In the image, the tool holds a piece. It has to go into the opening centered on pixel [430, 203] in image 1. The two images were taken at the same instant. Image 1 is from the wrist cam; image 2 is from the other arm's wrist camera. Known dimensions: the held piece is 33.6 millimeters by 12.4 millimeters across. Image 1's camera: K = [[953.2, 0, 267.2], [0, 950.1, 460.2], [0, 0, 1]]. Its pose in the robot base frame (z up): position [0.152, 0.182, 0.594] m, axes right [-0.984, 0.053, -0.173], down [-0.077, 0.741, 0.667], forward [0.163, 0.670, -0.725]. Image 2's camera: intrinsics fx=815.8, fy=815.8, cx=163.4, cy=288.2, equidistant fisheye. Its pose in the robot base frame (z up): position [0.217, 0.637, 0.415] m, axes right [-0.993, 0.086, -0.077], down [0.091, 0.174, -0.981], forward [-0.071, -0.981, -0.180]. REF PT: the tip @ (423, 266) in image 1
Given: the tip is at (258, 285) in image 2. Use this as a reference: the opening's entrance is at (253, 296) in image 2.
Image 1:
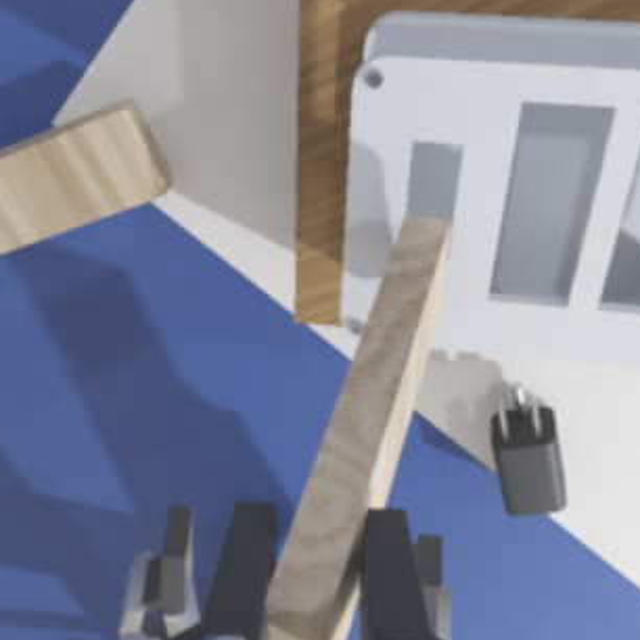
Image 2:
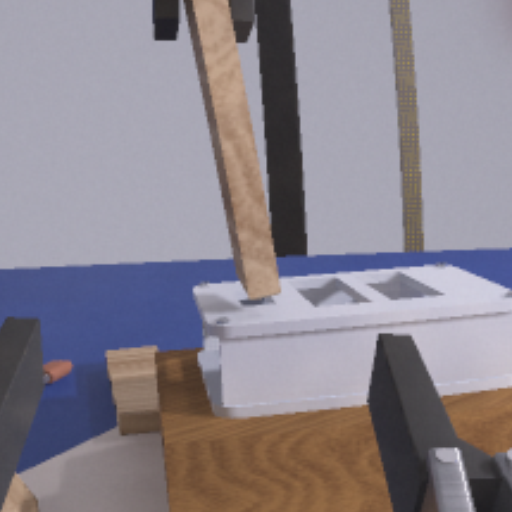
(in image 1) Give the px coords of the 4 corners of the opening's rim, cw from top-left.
(411, 140), (464, 144), (448, 260), (400, 256)
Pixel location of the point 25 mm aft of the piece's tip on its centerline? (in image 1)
(405, 322)
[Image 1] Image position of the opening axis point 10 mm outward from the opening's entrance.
(428, 220)
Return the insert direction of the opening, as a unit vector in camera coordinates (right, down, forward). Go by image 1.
[0.17, -0.67, 0.72]
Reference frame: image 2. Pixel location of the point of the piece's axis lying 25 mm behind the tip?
(247, 225)
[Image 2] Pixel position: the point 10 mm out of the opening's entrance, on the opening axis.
(252, 273)
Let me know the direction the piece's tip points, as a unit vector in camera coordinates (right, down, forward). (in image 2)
[0.20, 0.94, 0.29]
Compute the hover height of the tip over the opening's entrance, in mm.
7.4
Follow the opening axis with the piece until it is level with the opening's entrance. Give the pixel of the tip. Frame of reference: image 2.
(259, 304)
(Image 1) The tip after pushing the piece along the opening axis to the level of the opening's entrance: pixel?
(425, 252)
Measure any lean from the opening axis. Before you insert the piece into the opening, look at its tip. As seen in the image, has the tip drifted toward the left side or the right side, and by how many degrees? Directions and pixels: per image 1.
The right side, 7 degrees
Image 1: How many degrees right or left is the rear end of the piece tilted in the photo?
7° left.
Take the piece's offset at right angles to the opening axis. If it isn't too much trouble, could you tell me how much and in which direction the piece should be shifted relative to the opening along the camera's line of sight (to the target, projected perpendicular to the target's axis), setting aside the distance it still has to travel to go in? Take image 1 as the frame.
15.6 mm toward the camera
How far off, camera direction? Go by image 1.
15.6 mm too far from the camera.
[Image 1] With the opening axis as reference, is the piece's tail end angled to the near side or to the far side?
far side
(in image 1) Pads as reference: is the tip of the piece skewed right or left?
right
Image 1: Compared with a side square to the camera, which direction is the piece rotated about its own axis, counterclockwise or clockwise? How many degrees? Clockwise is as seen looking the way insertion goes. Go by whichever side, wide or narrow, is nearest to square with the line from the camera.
10 deg counterclockwise
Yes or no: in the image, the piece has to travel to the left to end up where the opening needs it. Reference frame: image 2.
Yes
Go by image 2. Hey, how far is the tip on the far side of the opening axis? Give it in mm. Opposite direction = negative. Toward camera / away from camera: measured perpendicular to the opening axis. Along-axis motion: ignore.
-15.4
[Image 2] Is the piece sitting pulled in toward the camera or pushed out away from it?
Pulled in toward the camera, 15.4 mm.
